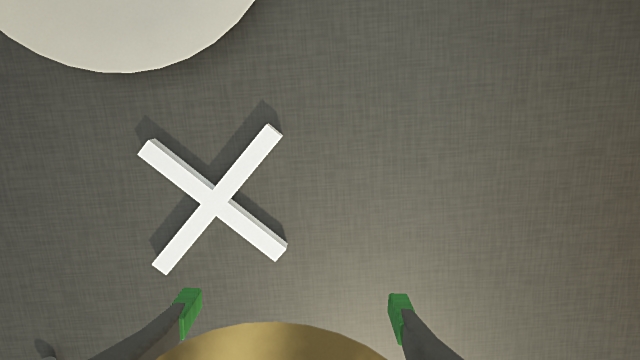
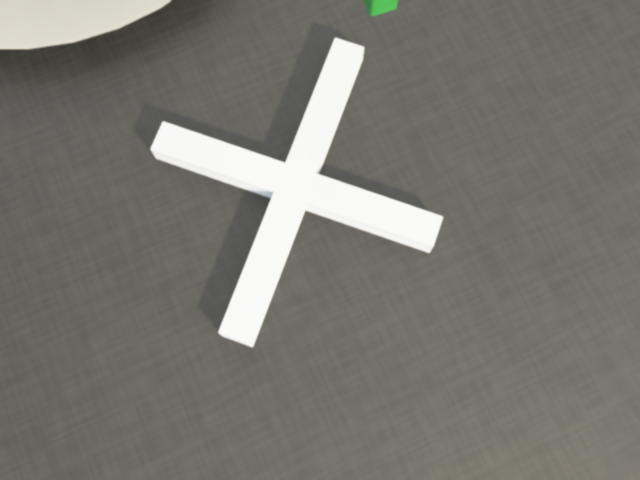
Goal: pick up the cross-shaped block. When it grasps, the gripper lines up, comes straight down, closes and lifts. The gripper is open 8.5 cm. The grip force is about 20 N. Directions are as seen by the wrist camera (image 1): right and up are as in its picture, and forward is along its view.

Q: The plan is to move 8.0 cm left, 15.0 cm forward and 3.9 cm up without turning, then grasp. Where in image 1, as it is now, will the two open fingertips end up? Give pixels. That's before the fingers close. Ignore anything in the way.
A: [166, 196] and [264, 199]

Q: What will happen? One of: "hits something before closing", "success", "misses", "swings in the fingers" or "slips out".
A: success
